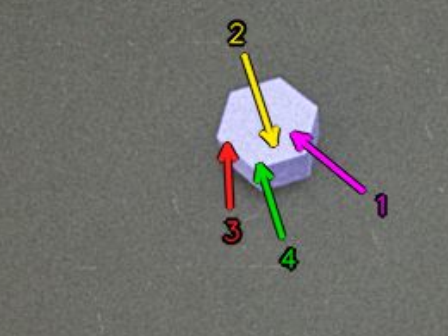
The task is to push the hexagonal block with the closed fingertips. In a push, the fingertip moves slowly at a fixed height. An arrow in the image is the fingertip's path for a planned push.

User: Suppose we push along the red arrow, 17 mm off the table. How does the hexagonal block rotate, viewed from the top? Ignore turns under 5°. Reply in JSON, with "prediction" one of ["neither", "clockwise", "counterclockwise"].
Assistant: {"prediction": "clockwise"}
